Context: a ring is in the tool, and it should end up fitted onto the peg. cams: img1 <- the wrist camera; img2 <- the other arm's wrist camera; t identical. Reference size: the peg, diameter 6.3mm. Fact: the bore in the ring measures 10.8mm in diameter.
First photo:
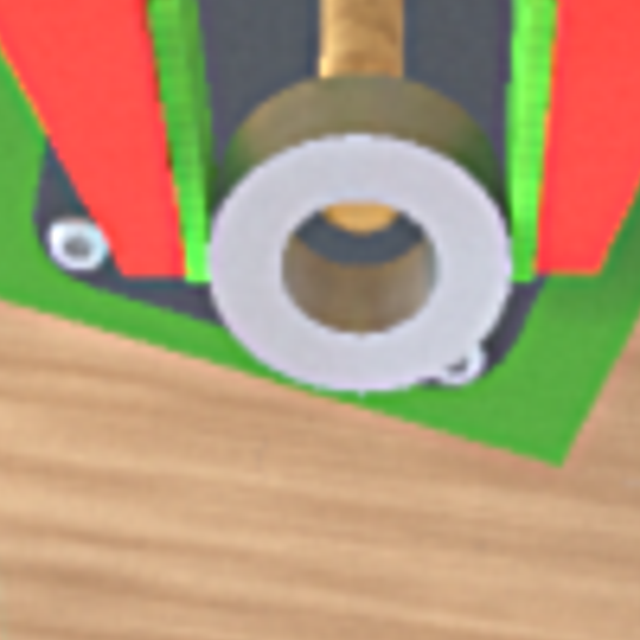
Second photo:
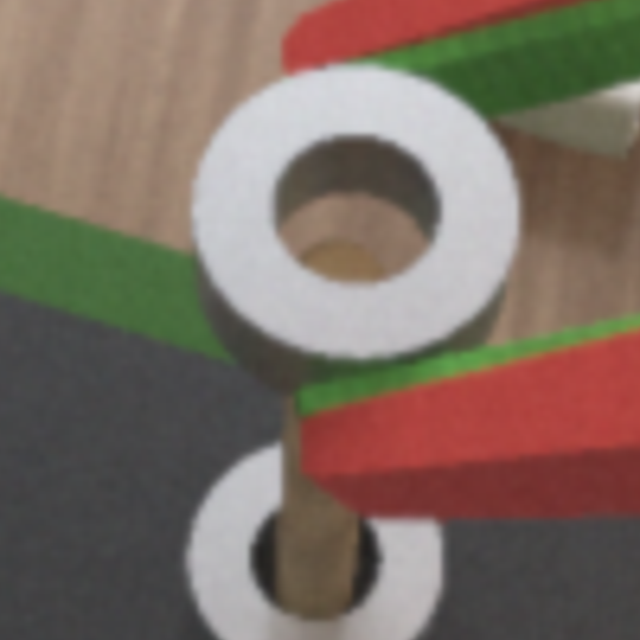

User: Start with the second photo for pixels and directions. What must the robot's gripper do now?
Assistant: It's lined up and straight, so slide it straight on.
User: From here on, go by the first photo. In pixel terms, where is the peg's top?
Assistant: (360, 202)
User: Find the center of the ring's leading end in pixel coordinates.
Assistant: (360, 201)
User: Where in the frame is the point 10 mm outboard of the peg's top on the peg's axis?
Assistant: (359, 281)
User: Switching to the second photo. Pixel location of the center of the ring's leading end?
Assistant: (351, 267)
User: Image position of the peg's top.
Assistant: (337, 275)
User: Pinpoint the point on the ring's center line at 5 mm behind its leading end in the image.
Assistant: (354, 232)
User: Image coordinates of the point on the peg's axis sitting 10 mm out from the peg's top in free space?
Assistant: (342, 206)
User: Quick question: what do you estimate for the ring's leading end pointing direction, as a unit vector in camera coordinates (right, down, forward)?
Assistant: [-0.02, 0.48, 0.88]
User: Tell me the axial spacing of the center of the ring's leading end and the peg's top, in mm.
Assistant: 1.3 mm
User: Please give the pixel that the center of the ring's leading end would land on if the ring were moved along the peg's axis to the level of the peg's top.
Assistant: (350, 275)
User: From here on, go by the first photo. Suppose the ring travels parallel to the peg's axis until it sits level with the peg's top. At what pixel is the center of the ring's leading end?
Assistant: (360, 191)
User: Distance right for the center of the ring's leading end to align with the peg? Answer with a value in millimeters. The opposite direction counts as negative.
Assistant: 0.0
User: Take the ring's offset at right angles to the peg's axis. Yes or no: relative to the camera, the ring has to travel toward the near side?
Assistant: No
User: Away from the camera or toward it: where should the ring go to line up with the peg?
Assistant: Away from it
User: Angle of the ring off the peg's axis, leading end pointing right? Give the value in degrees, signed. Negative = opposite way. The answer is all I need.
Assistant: 0
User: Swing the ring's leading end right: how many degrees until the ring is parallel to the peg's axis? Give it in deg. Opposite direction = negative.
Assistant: 0
